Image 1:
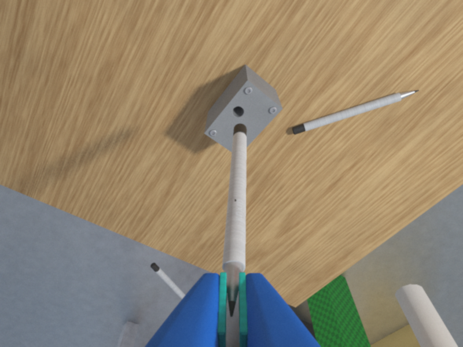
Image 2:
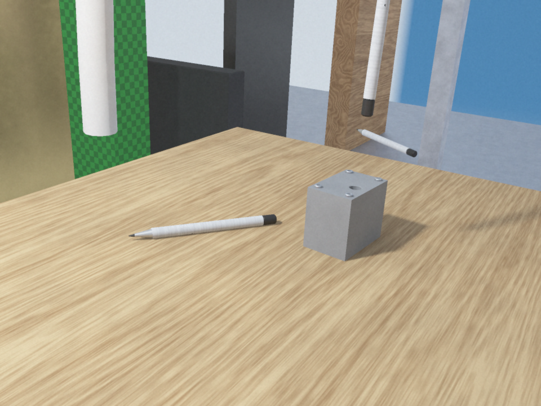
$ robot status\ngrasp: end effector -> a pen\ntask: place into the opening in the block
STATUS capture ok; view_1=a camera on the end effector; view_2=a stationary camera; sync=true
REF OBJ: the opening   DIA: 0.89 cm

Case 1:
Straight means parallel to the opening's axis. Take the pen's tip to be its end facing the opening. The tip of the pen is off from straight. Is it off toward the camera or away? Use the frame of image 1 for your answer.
toward
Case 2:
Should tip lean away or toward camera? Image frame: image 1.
away
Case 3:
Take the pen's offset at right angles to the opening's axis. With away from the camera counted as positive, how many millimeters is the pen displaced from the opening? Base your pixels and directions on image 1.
-11.8 mm
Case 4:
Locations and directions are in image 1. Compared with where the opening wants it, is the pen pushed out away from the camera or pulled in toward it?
Pulled in
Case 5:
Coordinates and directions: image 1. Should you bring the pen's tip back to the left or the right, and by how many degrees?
The left, 2.6°
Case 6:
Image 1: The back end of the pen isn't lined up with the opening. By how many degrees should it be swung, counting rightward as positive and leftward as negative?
+2.6°
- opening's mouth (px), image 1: [238, 111]
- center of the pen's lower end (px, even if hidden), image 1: [240, 128]
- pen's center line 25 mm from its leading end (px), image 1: [239, 150]
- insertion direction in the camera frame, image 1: [0.00, -0.56, 0.83]
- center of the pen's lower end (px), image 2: [366, 116]
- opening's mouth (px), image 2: [355, 187]
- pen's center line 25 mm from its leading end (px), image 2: [372, 78]
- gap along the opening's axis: 56.0 mm
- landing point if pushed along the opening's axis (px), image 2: [357, 193]
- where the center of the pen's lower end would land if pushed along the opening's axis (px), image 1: [238, 97]
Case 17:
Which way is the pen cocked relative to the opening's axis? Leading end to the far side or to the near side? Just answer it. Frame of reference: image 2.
near side
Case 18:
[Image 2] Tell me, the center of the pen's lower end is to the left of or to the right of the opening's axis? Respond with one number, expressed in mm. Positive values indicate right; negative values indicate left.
2.1
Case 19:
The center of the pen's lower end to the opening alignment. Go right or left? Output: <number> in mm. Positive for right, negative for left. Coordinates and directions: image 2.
-2.1
